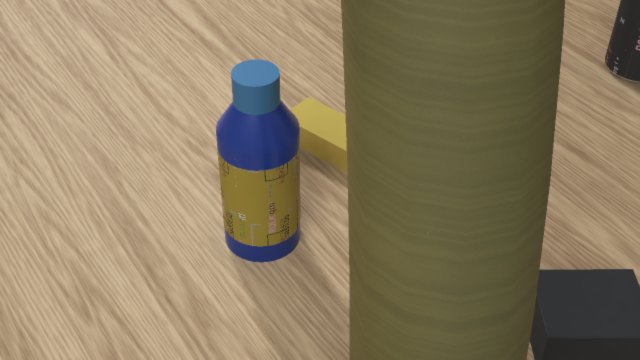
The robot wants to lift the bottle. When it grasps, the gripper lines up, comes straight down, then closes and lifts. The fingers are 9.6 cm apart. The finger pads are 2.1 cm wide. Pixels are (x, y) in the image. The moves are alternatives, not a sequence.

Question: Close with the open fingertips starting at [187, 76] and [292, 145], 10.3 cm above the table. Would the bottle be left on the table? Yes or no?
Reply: No

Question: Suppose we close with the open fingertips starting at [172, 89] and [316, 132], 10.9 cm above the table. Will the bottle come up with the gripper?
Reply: Yes.

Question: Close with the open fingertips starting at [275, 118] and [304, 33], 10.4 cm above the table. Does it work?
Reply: No

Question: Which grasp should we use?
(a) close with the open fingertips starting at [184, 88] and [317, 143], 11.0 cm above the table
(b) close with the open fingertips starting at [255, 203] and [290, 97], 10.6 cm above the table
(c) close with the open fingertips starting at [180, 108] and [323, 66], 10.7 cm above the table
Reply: (a)

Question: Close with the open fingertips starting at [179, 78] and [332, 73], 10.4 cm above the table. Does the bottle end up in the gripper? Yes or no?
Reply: No

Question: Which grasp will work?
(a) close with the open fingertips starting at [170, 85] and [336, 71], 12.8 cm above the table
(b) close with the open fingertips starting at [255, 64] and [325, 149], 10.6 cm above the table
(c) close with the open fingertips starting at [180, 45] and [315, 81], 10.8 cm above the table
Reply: (a)
